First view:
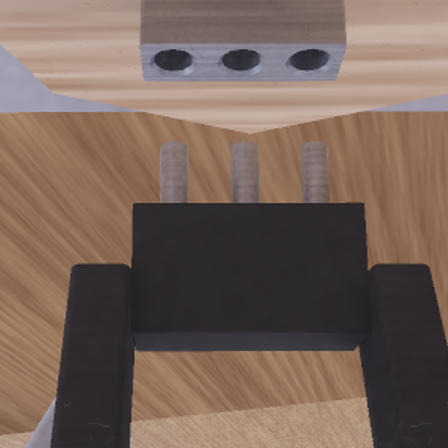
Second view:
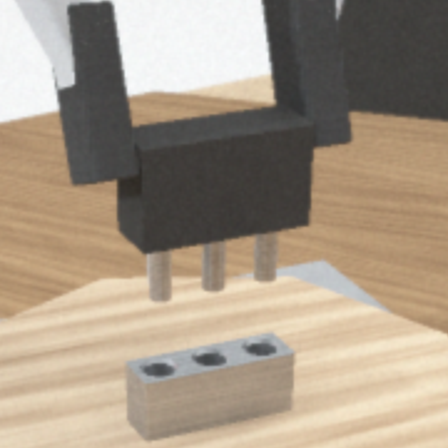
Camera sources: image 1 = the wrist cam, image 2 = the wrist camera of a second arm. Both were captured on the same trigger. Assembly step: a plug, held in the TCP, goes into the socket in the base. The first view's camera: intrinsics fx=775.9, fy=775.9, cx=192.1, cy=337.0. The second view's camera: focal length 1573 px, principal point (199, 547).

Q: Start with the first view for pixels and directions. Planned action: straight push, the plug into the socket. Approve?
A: Yes. It's lined up and straight, so slide it straight in.
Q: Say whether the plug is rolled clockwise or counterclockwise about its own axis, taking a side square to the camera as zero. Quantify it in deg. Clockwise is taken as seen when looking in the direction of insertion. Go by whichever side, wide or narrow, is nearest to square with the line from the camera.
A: clockwise, 4°
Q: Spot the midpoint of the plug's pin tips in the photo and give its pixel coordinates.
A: (244, 147)
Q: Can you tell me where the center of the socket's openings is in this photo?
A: (241, 63)
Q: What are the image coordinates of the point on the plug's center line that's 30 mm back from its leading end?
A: (247, 316)
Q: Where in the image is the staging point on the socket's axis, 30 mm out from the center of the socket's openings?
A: (244, 222)
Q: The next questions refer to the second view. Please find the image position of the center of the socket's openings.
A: (210, 357)
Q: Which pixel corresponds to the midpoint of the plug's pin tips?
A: (213, 287)
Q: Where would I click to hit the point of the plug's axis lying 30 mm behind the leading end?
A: (215, 147)
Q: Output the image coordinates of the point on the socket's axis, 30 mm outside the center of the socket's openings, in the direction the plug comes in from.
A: (212, 224)
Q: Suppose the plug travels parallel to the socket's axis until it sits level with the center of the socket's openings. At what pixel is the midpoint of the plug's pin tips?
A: (212, 357)
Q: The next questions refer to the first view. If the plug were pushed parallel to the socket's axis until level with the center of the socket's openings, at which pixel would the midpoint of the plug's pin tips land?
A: (242, 64)
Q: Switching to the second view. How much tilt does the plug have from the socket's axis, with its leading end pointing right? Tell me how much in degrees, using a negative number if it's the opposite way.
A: 0
